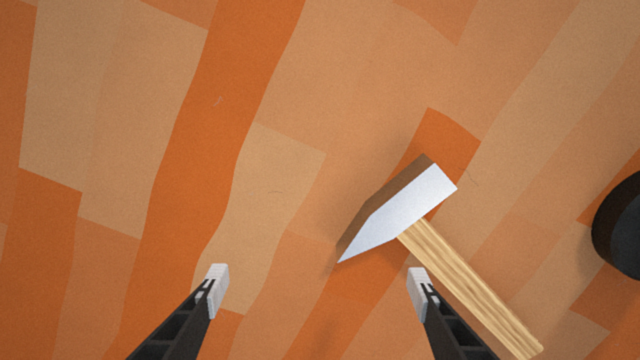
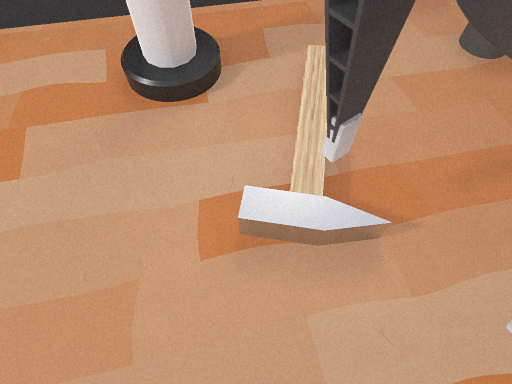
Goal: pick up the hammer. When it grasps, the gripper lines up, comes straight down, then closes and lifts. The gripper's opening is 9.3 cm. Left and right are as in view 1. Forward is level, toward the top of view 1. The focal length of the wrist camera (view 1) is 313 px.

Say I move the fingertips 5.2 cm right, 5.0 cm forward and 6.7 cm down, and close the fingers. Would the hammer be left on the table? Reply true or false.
true

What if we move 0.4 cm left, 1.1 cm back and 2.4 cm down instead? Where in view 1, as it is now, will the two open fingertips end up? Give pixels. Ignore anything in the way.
(235, 263) and (388, 266)

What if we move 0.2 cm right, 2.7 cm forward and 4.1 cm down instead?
(247, 195) and (398, 198)

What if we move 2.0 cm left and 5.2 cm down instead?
(221, 225) and (358, 228)

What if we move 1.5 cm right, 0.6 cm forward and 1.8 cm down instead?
(263, 244) and (426, 247)

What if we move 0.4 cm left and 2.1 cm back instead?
(224, 305) and (395, 308)

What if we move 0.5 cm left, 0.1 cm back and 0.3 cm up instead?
(218, 277) and (399, 280)
